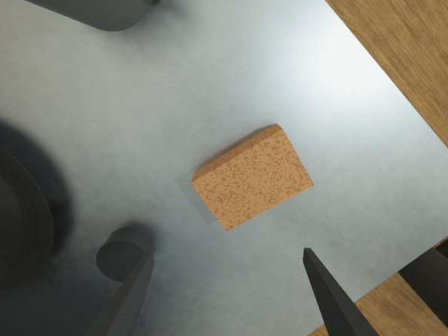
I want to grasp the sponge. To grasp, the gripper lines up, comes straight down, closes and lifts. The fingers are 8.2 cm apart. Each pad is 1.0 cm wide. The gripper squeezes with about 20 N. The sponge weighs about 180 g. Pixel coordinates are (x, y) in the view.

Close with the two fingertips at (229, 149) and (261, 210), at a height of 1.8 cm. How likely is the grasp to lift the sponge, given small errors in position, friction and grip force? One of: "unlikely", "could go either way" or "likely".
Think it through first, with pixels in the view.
Way in: clear.
The fingers overlap it by 1.2 cm from their tips.
Width at the pads: 7.0 cm
Once gripped, the pads press on it about 5° from head-on.
Weight: about 180 g
Center of mass: (251, 177), 0.6 cm horizontally from the middle of where it's gripped
The pads can hold that.
Answer: likely
